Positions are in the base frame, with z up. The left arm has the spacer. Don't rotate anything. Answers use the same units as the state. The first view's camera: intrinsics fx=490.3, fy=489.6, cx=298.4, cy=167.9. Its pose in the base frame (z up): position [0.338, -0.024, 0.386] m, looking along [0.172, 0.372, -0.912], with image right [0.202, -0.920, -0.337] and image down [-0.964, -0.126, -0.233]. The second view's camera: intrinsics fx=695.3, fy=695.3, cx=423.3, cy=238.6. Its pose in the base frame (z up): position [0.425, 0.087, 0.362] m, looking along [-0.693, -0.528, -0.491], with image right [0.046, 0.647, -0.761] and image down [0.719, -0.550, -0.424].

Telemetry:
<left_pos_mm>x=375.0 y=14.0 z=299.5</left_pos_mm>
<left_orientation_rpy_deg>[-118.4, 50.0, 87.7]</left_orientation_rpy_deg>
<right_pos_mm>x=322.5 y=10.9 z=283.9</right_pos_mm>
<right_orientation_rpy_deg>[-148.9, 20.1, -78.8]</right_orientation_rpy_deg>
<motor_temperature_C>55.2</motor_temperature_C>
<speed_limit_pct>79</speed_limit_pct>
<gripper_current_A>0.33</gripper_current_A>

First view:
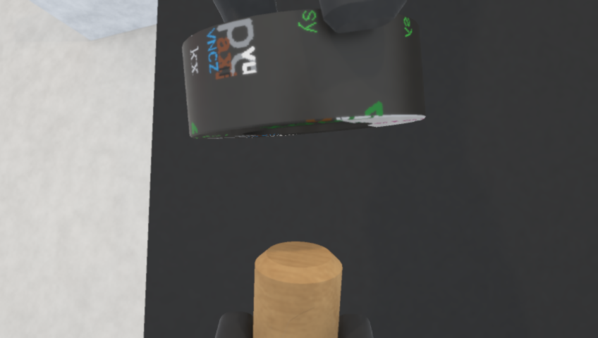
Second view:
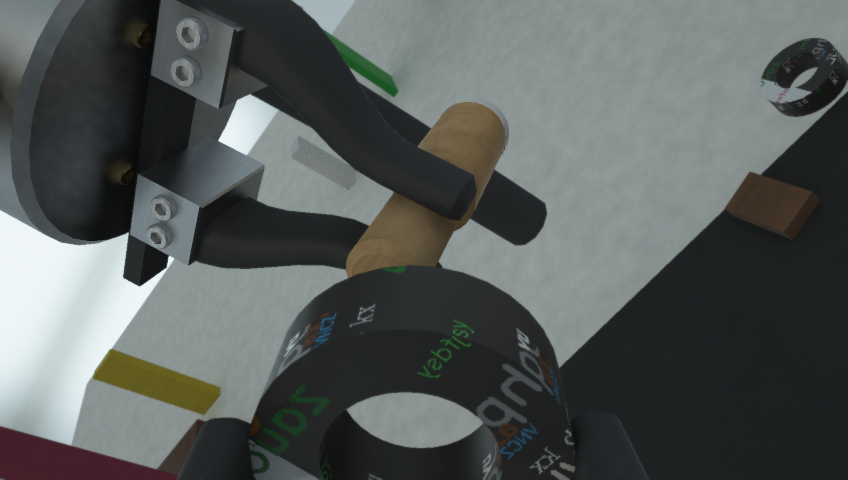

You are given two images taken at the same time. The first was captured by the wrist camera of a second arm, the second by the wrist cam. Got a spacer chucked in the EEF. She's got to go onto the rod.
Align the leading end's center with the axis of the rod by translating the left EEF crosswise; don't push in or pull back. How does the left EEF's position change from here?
x=-5.6 y=-4.9 z=12.3
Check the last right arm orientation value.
[-148.9, 20.1, -78.8]
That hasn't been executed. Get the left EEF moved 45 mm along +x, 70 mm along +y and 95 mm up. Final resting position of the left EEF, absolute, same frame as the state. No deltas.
x=420.0 y=84.0 z=394.5
